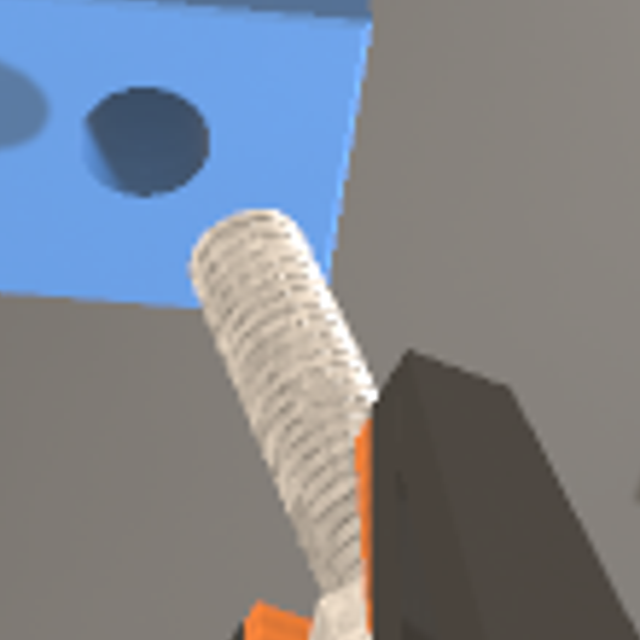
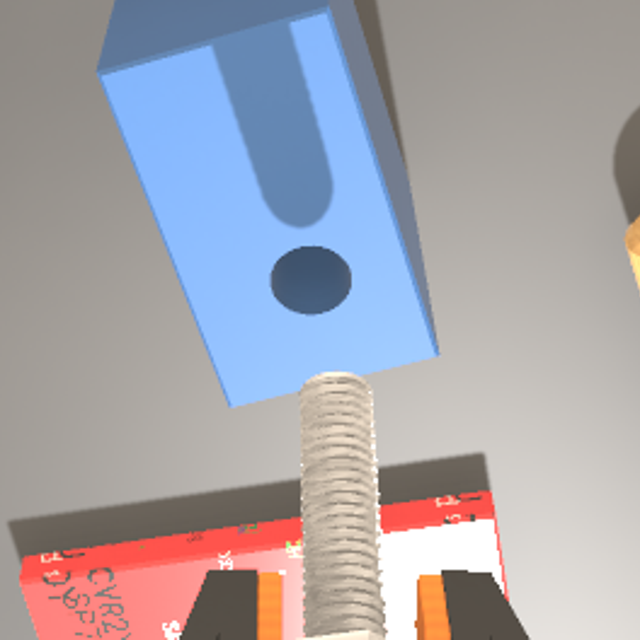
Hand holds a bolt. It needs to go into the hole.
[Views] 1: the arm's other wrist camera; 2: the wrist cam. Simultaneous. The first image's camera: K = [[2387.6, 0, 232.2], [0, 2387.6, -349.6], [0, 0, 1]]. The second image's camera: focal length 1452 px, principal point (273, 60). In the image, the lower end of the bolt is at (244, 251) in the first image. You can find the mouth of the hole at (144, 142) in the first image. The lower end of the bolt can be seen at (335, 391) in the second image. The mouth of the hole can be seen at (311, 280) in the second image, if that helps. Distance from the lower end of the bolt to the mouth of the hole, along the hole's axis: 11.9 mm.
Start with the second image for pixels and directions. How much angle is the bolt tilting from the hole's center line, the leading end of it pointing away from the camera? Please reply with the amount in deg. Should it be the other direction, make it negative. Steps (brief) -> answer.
If it were straight, the bolt would be seen about 37° from end-on
It's seen about 56° from end-on
Its tail end leans 56 - 37 = 19° away from the camera, so its leading end points towards the camera
So: -19
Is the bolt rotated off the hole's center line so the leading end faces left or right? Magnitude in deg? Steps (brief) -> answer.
Leading end at (335, 391)
20 mm back along its center line: (342, 565)
If it were straight, that would be at (344, 522)
The difference has a component of 3.6 px left
At about 10.47 px/mm, that's 3.6 / 10.47 = 0.3 mm
Its tail end leans asin(0.3 / 20) = 1° that way, so its leading end points right
So: Right, 1°
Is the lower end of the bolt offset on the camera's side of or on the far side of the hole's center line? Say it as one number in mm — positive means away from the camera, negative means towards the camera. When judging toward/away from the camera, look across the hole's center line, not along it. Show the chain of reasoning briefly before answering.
The second image: leading end at (335, 391), hole at (311, 280)
The first image: leading end at (244, 251), hole at (144, 142)
Let g be the gap along the axis, d the offset away from the second image's camera, and s the offset to the right in the second image
s ≈ 2.1 mm
In the second image it looks 11.8 mm out along the axis: 0.55 g + 0.84 d - 0.01 s = 11.8
In the first image it looks 6.7 mm across the axis (right is positive): 0.94 d + 0.33 s = 6.7
Solving: g = 11.7 mm, d = 6.4 mm
So: 6.4
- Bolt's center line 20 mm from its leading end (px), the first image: (350, 488)
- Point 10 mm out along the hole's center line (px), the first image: (143, 231)
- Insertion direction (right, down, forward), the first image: [-0.03, -0.40, 0.92]
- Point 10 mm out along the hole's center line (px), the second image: (313, 332)
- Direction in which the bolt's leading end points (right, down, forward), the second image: [0.00, -0.68, 0.74]
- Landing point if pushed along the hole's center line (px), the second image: (331, 326)
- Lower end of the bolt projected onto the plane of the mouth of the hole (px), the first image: (239, 144)
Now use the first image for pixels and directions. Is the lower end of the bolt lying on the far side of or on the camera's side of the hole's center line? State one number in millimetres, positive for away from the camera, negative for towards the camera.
0.4
